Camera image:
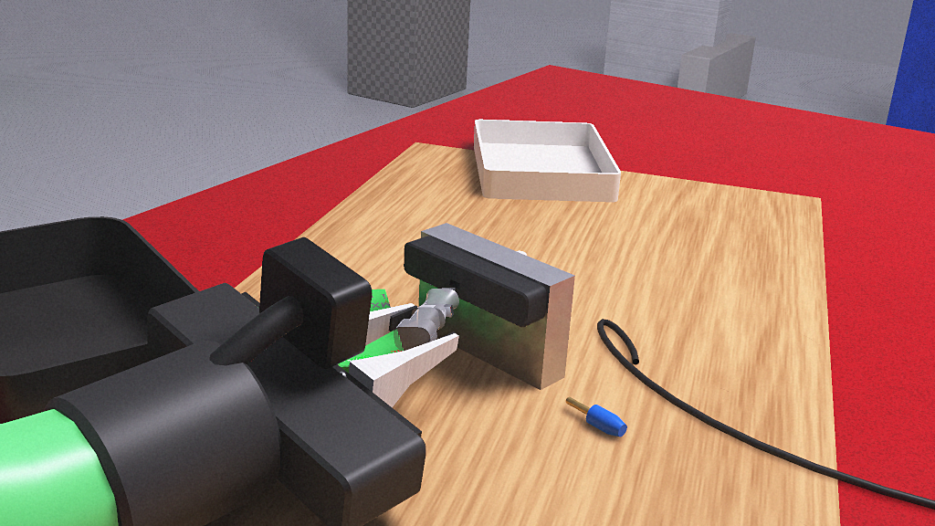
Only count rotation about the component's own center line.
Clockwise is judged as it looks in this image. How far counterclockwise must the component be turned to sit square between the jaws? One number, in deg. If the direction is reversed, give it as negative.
-19
